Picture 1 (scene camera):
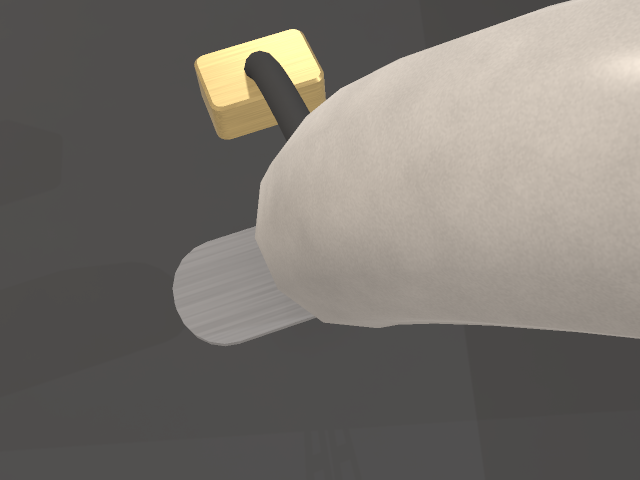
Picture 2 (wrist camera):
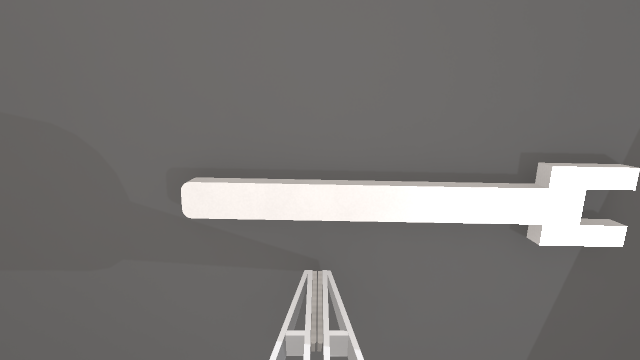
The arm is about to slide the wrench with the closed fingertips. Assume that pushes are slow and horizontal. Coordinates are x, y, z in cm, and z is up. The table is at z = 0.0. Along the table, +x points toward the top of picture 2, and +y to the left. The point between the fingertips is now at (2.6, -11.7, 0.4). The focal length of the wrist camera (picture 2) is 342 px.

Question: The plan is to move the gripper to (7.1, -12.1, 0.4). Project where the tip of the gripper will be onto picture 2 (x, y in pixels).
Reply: (330, 156)

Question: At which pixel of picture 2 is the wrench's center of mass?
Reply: (425, 201)

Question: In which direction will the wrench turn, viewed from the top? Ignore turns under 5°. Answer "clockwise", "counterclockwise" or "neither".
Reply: clockwise
